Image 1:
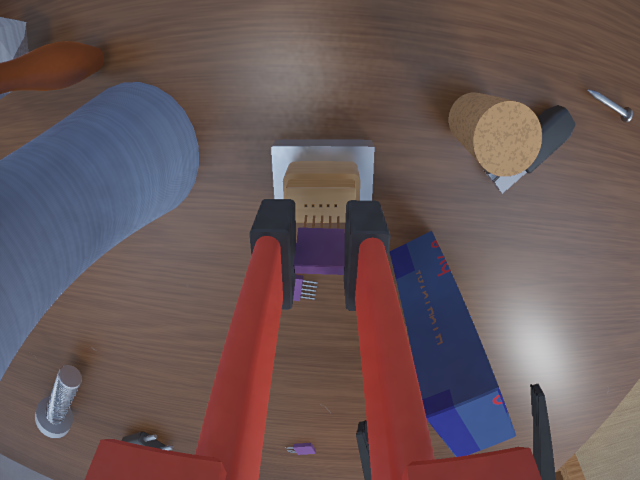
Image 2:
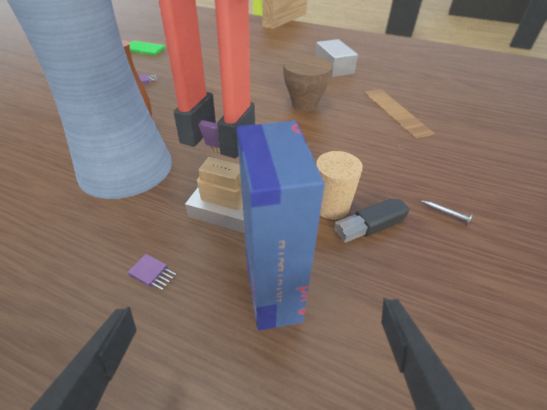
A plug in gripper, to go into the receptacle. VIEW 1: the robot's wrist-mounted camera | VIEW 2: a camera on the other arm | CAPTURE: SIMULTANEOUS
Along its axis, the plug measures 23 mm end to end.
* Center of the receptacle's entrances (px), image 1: (320, 205)
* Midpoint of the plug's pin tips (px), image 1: (322, 216)
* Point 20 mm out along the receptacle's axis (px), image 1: (318, 234)
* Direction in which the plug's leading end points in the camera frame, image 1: [0.04, -0.69, 0.73]
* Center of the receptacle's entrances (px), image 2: (221, 167)
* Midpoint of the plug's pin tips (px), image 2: (221, 154)
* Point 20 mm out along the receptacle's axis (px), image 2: (217, 137)
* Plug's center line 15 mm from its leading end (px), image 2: (215, 135)
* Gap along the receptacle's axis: 9.0 mm
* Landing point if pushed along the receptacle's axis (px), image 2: (223, 167)
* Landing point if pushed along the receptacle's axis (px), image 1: (323, 204)
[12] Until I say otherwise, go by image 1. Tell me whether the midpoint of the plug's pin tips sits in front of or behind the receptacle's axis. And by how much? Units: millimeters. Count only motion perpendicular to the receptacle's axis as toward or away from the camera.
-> 0.4 mm in front
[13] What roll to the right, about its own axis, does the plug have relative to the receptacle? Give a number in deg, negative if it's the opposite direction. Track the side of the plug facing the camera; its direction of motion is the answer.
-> +1
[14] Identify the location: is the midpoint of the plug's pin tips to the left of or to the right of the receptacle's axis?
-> Right
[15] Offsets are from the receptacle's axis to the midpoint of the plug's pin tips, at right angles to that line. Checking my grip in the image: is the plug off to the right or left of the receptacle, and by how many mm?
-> Right, 0.8 mm
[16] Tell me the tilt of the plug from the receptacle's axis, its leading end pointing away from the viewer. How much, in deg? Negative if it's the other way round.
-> -14
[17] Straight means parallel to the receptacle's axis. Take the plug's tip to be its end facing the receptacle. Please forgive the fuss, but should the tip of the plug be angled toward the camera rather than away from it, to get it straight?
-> No
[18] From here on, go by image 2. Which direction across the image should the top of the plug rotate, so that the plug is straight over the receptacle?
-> Right
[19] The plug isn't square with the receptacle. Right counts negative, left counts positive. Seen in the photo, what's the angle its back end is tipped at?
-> 7°
